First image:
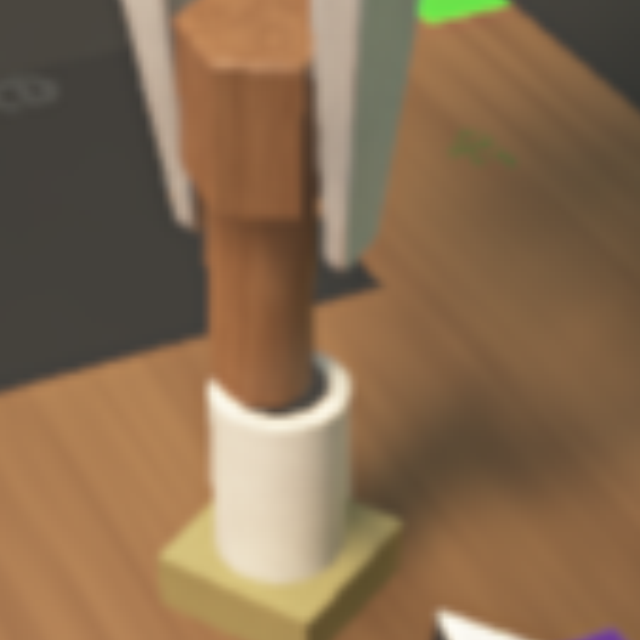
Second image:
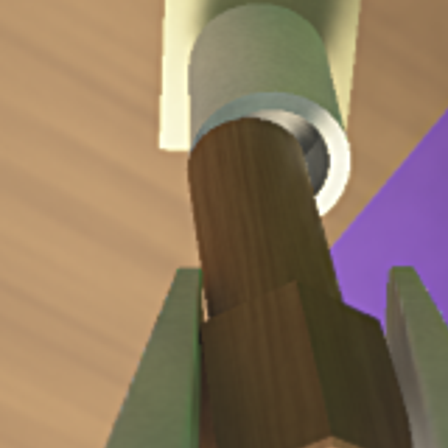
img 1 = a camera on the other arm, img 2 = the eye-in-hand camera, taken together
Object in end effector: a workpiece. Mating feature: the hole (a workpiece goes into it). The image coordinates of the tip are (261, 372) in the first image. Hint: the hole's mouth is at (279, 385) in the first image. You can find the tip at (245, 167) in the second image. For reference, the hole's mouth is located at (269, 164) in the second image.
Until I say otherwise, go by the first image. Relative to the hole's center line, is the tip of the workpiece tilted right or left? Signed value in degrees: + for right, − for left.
-1.0

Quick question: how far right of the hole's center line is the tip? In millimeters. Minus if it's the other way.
-2

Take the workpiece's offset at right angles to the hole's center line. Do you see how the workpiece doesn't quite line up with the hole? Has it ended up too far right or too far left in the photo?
It's ended up too far left.

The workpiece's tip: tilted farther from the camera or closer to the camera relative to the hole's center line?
Farther

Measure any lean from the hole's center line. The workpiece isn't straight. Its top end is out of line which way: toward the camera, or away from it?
toward

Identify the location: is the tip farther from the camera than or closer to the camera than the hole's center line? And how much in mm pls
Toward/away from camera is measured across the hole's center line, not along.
1 mm farther

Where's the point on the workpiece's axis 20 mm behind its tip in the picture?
(262, 240)

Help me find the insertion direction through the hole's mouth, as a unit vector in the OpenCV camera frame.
[-0.01, 0.68, 0.73]

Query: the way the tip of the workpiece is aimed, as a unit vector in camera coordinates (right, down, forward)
[-0.03, 0.58, 0.81]

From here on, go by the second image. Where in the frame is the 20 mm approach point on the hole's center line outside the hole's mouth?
(281, 269)

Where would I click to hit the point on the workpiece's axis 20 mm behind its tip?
(271, 290)

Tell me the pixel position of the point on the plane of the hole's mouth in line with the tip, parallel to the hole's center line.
(245, 163)

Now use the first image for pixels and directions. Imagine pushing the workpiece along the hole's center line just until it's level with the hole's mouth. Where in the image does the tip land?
(262, 378)
